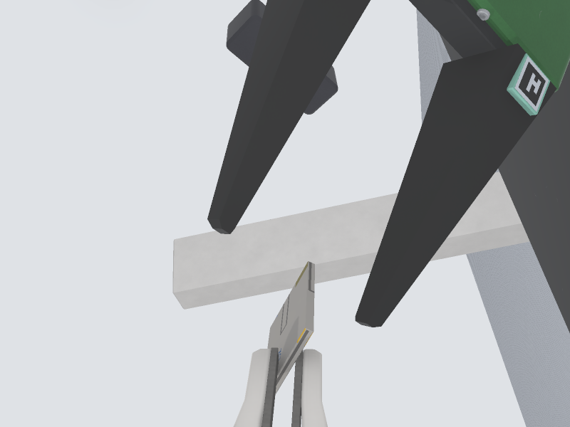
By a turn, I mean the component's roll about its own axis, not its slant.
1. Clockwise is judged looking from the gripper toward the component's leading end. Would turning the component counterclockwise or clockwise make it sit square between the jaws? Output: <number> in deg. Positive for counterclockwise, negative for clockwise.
27
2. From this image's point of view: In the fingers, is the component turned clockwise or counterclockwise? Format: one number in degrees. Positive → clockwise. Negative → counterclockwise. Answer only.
27
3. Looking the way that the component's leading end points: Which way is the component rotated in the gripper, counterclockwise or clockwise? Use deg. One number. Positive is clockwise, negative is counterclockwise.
27
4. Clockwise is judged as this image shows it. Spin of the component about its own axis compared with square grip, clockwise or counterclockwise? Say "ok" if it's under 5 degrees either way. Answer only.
clockwise
